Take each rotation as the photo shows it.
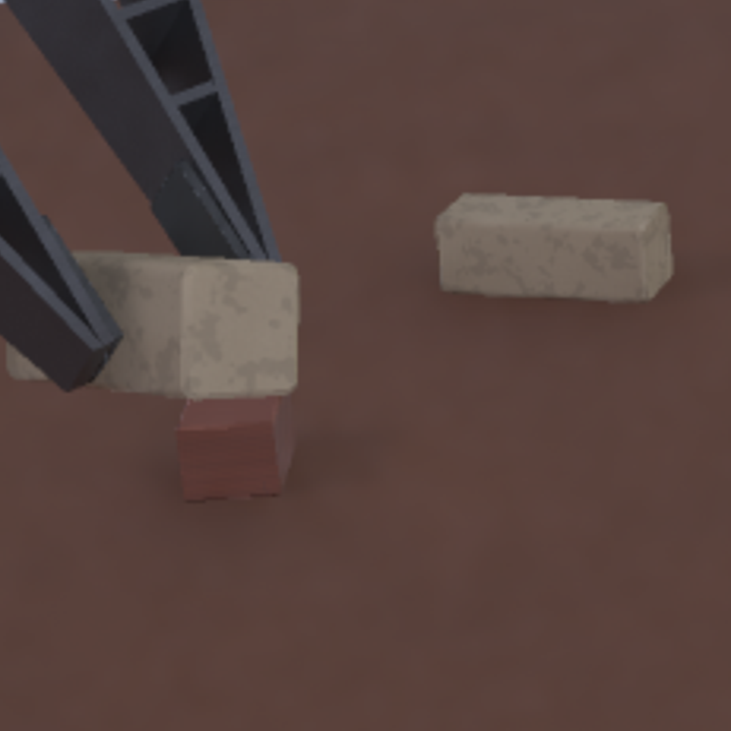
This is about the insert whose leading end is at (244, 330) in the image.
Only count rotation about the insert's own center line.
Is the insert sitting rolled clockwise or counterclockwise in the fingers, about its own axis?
Clockwise
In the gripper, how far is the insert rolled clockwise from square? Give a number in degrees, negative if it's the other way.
20
